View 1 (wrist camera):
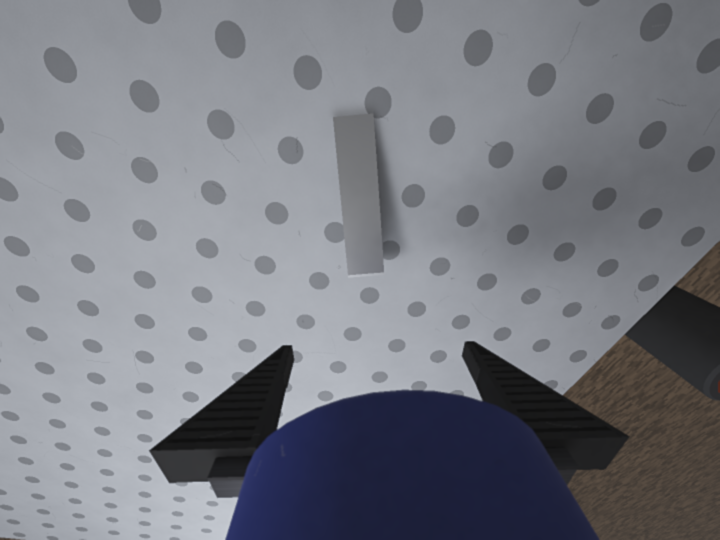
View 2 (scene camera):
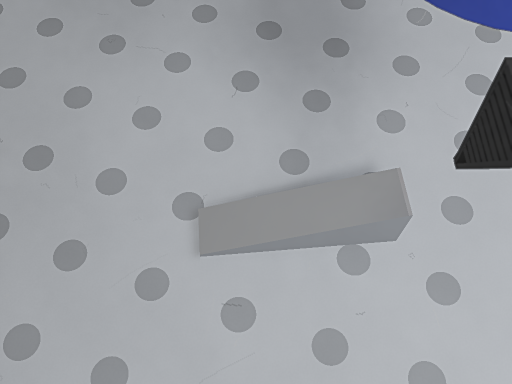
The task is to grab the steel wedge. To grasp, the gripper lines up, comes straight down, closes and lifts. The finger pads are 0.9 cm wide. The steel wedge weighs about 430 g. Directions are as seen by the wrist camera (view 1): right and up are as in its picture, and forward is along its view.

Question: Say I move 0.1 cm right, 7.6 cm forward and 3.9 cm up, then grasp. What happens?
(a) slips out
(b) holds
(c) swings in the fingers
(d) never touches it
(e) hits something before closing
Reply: d

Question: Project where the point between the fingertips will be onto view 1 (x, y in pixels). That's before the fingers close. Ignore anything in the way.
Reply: (373, 265)

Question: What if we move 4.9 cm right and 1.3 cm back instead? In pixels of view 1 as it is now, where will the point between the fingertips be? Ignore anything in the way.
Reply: (504, 359)

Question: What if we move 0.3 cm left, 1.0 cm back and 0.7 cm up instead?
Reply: (372, 339)

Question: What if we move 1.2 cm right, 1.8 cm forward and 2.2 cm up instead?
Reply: (400, 298)
